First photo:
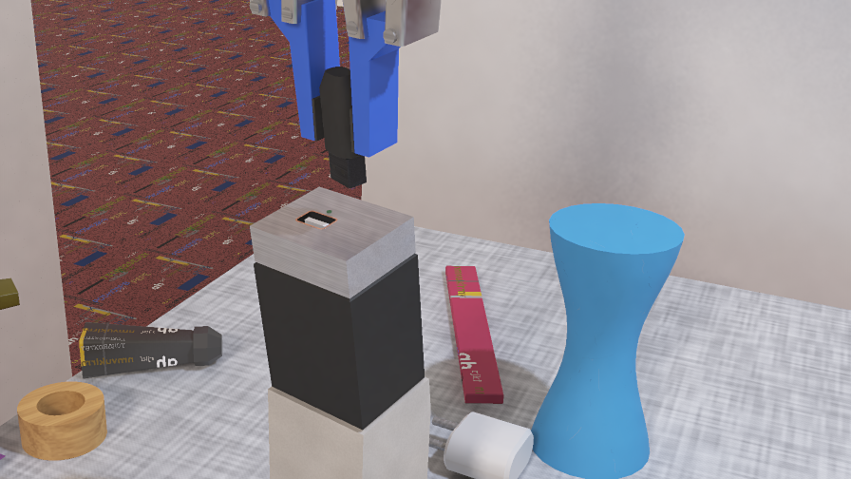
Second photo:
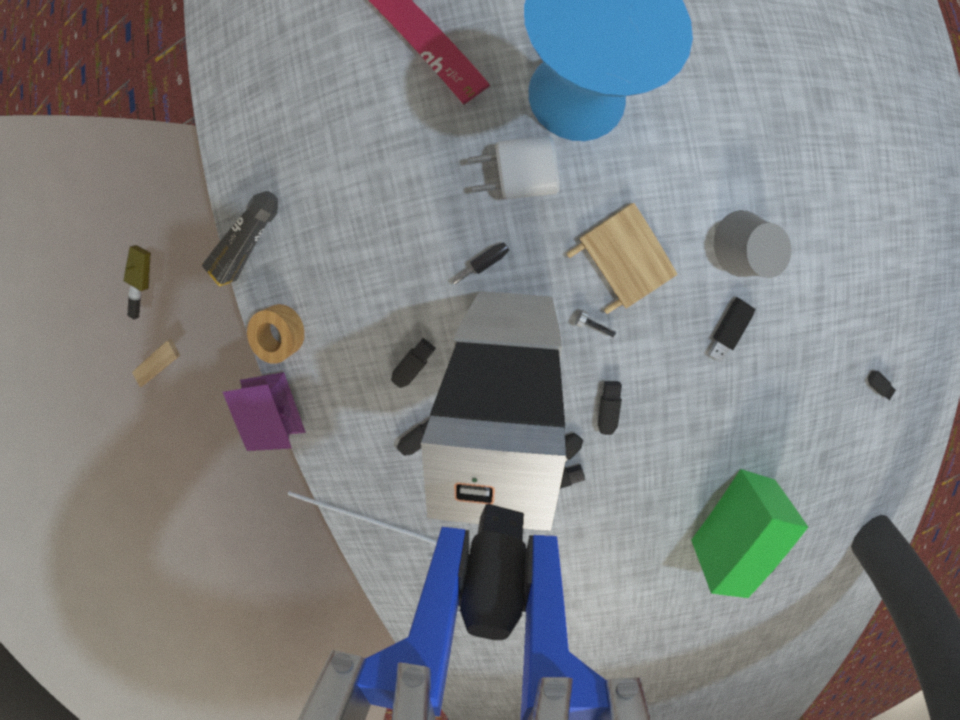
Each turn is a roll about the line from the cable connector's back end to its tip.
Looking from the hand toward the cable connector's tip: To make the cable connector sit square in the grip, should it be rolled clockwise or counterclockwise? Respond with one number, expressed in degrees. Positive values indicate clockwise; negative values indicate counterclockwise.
-14
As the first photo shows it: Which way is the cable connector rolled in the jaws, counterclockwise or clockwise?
clockwise
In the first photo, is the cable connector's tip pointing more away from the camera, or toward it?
away
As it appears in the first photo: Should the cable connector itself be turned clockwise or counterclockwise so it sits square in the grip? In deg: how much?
counterclockwise, 14°
